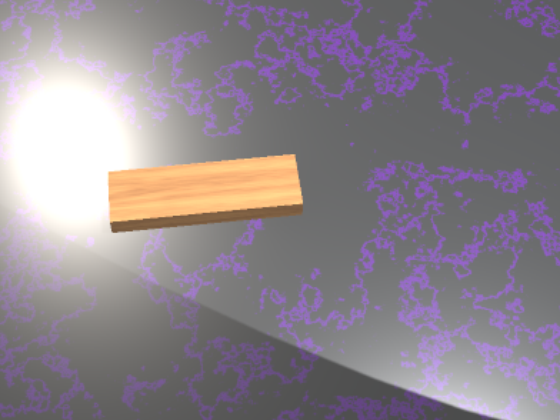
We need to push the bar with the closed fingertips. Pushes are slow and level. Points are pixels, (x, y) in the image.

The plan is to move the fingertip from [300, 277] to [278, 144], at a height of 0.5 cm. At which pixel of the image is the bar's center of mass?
[204, 193]

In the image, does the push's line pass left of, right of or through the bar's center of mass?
Right of it

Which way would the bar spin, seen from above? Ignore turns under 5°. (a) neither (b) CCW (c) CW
b
